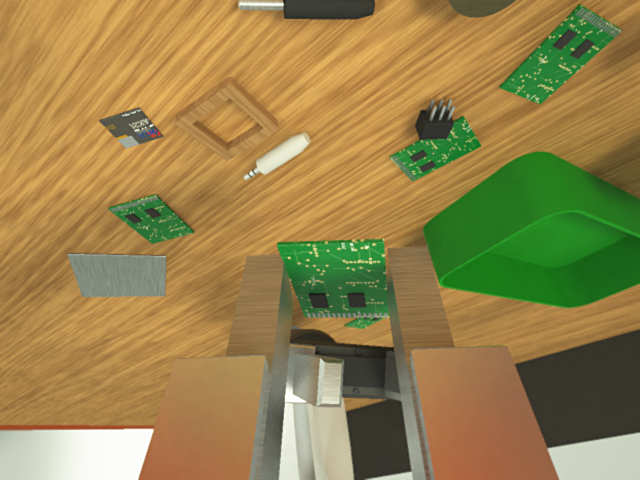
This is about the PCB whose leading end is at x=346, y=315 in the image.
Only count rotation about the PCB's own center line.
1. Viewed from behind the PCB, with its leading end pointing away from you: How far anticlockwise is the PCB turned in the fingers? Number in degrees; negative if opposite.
-5
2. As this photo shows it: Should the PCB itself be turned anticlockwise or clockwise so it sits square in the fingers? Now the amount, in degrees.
5° anticlockwise
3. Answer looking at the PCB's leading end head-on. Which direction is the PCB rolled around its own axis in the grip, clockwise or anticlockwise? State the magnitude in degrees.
5° anticlockwise
